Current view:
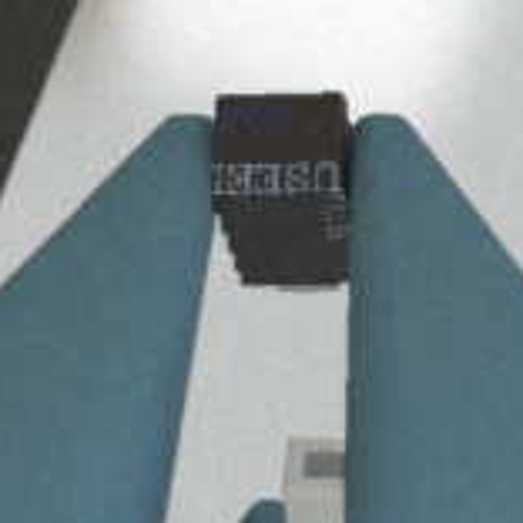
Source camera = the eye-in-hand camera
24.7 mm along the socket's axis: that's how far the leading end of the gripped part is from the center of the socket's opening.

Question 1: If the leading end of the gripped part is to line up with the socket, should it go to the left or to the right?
Right
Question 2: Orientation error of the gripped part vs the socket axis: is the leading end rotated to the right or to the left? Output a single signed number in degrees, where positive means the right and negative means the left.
3
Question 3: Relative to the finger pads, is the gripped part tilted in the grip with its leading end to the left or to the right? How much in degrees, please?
Right, 2°
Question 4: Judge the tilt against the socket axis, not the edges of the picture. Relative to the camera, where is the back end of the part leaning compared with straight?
Toward the camera
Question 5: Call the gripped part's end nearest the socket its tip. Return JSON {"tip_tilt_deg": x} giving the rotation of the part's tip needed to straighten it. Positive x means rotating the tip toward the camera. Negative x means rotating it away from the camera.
{"tip_tilt_deg": 22}
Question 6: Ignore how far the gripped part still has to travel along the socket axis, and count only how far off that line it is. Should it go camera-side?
Yes.
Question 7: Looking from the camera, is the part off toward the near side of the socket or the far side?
Far side
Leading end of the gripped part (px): (312, 286)
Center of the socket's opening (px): (331, 464)
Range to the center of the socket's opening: 15.9 cm
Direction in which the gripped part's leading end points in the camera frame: [0.02, 0.44, 0.90]
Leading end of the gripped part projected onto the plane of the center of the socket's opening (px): (322, 439)
